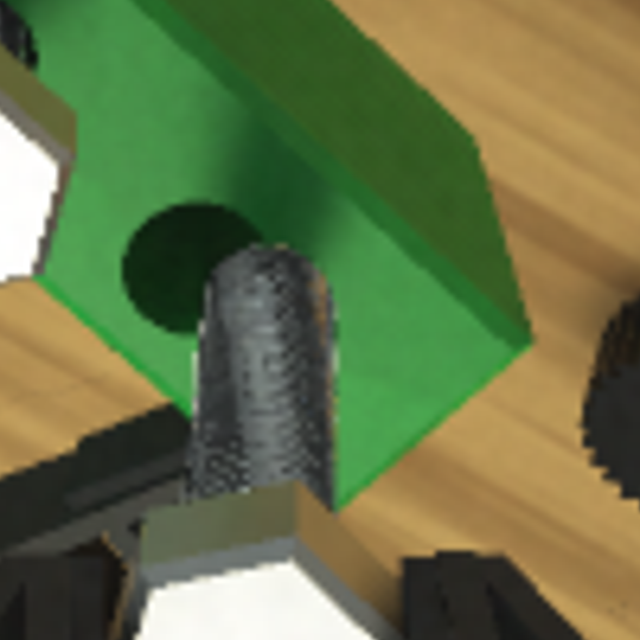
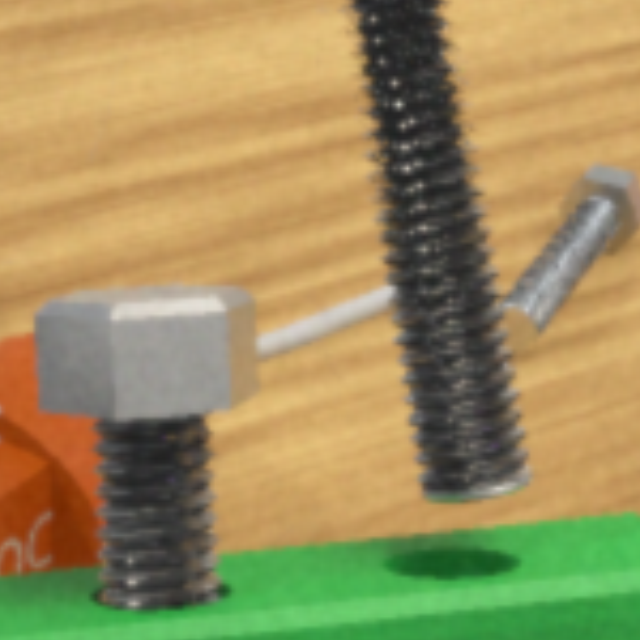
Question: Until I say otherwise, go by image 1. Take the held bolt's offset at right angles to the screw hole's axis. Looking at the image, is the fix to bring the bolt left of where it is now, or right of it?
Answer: The fix is to bring it left.
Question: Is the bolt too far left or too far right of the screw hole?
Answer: right
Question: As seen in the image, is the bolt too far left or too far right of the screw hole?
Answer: Too far right
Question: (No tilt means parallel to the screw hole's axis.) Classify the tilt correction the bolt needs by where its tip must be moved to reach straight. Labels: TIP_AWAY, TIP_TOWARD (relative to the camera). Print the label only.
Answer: TIP_TOWARD
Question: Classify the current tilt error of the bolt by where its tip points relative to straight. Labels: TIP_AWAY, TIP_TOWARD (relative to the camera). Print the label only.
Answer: TIP_AWAY
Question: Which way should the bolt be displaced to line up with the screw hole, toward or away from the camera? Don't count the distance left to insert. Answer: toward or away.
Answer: toward
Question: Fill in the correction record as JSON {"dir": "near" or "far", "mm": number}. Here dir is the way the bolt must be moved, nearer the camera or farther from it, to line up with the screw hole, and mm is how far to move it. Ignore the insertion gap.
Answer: {"dir": "near", "mm": 0.7}
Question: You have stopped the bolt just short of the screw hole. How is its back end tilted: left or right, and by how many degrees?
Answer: Left, 3.5°
